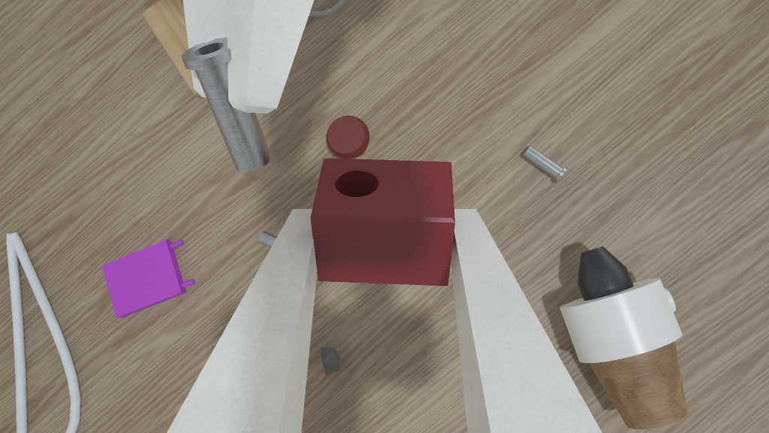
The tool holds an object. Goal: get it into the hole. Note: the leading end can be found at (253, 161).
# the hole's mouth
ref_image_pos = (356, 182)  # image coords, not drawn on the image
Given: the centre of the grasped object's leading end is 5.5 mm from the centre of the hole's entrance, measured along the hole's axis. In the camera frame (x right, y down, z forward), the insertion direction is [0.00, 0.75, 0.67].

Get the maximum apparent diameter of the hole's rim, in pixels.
43 px
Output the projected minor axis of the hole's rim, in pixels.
26 px
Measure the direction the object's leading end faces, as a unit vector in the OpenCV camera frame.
[0.19, 0.78, 0.59]
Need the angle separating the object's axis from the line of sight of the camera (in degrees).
63.1°
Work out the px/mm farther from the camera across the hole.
2.6
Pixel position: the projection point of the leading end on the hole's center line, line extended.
(356, 164)
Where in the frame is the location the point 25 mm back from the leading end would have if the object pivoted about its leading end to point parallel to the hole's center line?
(234, 64)
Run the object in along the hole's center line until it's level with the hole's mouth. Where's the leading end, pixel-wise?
(256, 179)
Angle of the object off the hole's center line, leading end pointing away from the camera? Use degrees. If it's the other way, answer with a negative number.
-6.8
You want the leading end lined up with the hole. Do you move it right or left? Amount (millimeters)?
Right, 23.9 mm
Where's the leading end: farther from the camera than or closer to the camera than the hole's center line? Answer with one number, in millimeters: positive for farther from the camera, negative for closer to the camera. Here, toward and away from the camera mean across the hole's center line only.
+5.3
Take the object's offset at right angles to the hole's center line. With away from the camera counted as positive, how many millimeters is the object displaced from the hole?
5.3 mm
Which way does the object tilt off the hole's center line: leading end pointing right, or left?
Right
